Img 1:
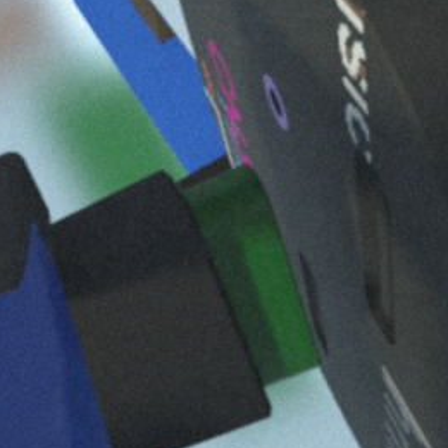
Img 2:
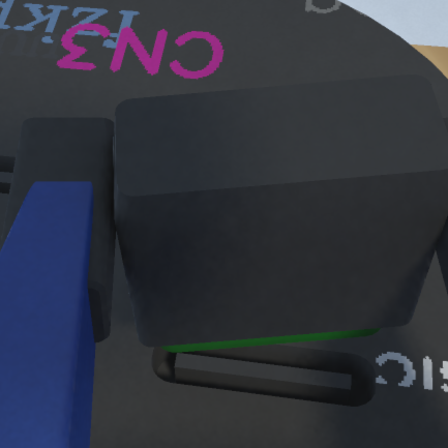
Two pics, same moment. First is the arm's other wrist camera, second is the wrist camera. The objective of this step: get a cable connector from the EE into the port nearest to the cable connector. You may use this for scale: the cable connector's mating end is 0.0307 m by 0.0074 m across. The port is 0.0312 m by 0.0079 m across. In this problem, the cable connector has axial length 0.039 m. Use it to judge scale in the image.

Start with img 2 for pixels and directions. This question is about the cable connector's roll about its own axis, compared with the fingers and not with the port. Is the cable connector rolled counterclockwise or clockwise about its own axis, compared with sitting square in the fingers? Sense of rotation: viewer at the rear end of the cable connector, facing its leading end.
Counterclockwise
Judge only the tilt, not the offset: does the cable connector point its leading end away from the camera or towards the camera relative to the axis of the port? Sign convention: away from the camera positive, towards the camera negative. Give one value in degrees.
2
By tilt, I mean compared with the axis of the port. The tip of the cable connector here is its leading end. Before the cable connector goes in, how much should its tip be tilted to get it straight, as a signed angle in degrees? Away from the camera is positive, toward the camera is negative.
-2°
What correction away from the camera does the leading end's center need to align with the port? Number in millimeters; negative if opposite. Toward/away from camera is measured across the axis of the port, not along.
-3
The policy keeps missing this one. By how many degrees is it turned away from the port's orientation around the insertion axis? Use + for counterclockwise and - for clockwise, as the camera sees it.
13°
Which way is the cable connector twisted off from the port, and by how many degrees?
Counterclockwise, 13°
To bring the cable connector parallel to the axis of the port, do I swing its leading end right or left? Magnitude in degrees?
1° left
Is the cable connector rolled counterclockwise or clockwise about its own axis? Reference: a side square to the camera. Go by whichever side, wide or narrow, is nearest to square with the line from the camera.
Counterclockwise
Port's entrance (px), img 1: [376, 259]
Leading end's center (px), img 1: [286, 272]
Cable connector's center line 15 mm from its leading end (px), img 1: [164, 324]
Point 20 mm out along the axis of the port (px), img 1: [200, 326]
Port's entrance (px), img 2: [262, 368]
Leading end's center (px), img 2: [267, 319]
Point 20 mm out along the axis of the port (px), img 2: [268, 293]
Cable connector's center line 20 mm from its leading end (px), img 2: [272, 237]
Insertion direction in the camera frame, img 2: [0.04, 0.63, 0.77]
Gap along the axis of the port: 9 mm
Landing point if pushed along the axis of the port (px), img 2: [265, 350]
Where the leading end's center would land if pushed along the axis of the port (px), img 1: [365, 241]
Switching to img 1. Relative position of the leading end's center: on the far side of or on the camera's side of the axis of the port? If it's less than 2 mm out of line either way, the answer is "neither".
neither
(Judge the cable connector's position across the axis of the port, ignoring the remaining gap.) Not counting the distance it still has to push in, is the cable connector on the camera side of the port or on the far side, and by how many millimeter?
On the far side, 1 mm.
